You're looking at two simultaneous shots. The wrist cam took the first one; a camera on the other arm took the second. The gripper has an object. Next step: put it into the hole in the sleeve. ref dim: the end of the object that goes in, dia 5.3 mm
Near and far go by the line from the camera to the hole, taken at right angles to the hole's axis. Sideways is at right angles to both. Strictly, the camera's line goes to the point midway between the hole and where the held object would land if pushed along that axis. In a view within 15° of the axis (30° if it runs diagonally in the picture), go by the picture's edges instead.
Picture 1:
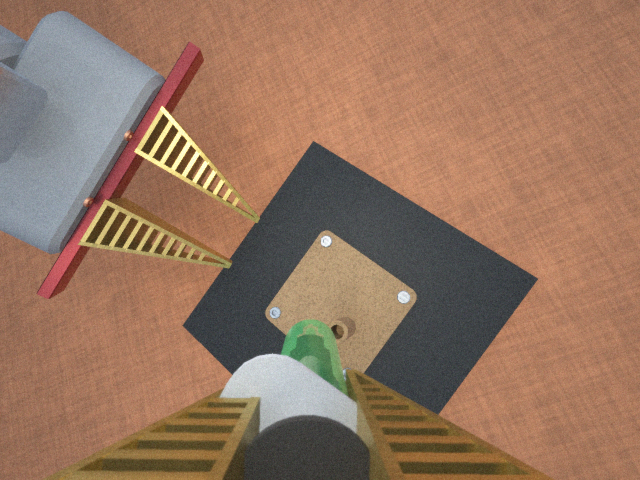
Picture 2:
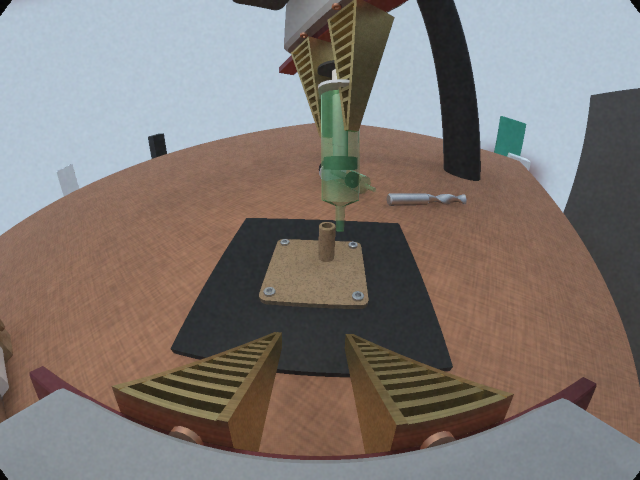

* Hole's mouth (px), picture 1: [336, 332]
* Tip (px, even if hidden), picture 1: [310, 332]
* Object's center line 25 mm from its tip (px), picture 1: [310, 353]
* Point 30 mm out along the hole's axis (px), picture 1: [318, 341]
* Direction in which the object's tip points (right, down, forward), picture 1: [-0.02, 0.00, 1.00]
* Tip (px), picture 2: [340, 230]
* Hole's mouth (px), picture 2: [327, 225]
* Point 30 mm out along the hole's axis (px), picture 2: [328, 174]
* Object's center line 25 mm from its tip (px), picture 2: [340, 183]
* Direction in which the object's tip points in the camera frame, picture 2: [0.00, 0.97, 0.25]
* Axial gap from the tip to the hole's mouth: 2 mm
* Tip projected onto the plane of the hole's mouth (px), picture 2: [339, 233]
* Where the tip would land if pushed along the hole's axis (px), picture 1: [311, 332]
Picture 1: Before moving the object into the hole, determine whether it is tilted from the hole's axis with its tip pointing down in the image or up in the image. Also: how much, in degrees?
15° up
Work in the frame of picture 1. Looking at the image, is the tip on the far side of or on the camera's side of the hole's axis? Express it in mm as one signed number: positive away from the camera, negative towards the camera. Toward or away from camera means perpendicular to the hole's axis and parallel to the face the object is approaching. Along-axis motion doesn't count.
10
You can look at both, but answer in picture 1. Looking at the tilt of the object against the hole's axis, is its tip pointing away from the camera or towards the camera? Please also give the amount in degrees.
11° away
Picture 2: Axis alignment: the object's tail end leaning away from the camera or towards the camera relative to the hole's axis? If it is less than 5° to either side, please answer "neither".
Away
